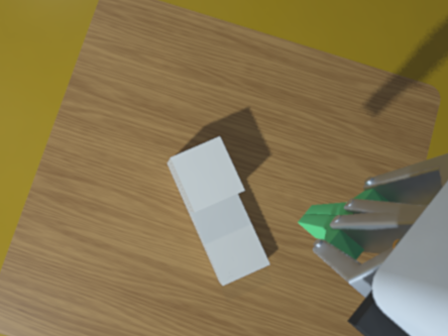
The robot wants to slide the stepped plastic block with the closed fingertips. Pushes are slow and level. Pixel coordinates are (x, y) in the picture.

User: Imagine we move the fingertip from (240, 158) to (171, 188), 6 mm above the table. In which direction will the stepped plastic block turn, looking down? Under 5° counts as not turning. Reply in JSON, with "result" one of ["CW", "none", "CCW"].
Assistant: {"result": "CCW"}
